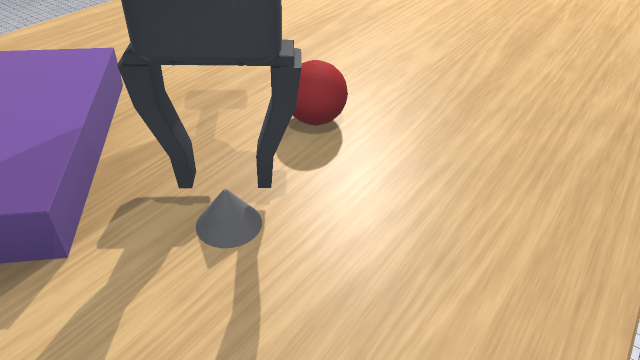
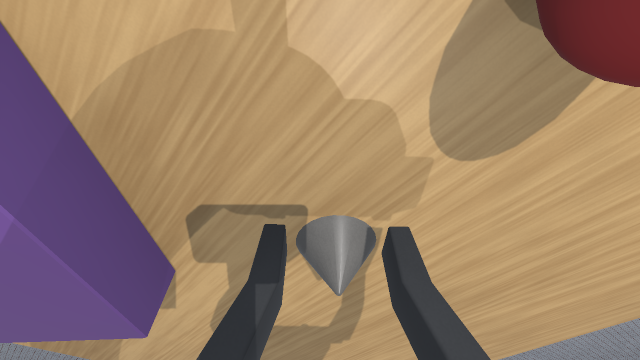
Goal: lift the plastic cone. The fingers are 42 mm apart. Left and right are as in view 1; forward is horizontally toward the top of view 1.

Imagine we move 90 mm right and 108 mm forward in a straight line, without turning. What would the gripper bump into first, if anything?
The ball
